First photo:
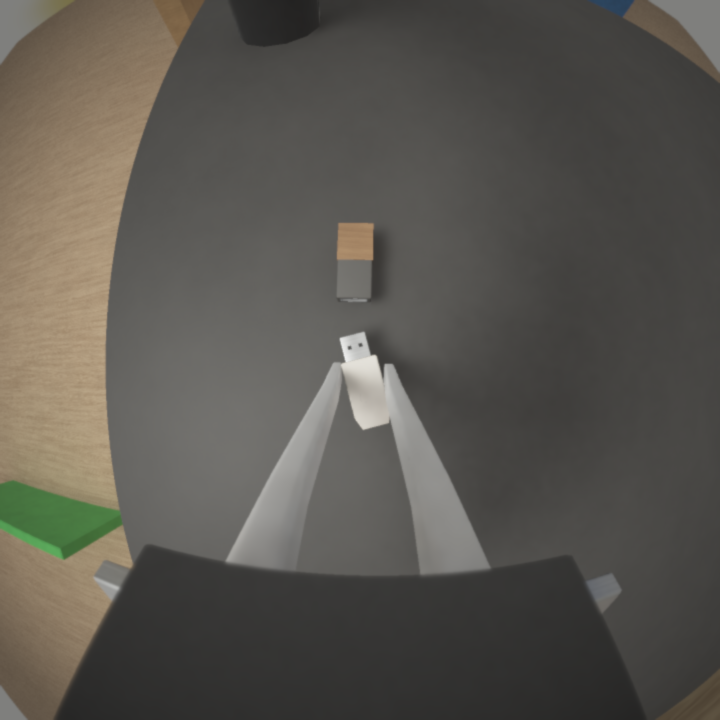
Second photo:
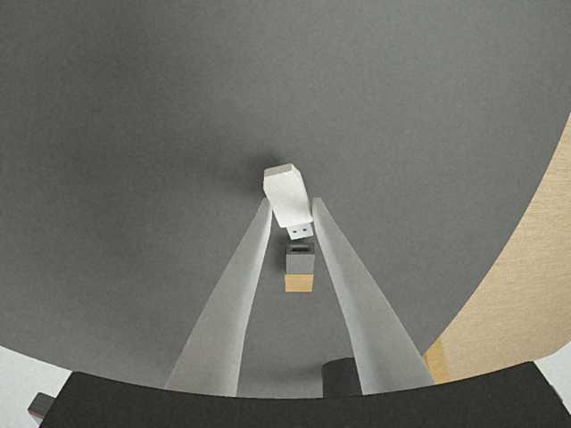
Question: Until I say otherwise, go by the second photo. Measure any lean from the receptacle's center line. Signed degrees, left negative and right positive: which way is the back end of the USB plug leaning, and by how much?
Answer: -16°
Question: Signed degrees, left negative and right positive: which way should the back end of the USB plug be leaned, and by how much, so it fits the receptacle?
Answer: +16°
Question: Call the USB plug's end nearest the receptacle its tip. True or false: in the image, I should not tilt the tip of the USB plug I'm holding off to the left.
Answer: False
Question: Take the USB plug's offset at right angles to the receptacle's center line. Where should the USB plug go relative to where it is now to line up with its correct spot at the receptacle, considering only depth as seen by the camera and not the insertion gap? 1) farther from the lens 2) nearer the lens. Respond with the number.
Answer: 1
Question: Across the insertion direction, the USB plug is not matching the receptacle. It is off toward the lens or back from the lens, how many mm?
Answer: Toward the lens, 5 mm.
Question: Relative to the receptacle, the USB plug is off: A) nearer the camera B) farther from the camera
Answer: A
